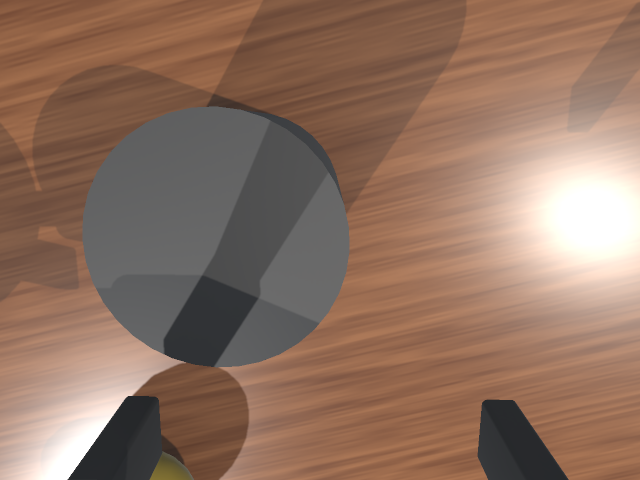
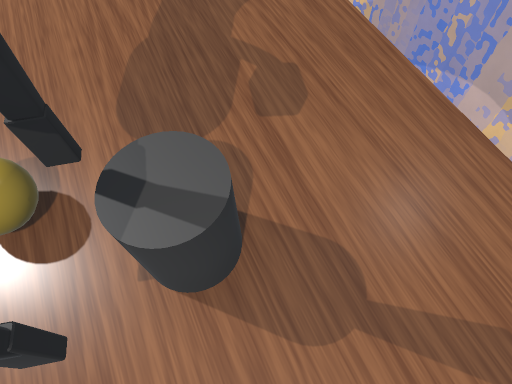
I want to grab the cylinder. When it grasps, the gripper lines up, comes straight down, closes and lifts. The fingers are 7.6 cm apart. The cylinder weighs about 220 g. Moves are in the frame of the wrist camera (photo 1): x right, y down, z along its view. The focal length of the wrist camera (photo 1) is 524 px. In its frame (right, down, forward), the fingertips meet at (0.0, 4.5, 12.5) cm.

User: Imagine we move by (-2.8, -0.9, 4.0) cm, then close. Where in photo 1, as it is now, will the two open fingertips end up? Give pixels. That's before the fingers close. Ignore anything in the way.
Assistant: (109, 352) and (350, 355)

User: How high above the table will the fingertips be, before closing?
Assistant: 4.7 cm

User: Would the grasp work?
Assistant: No
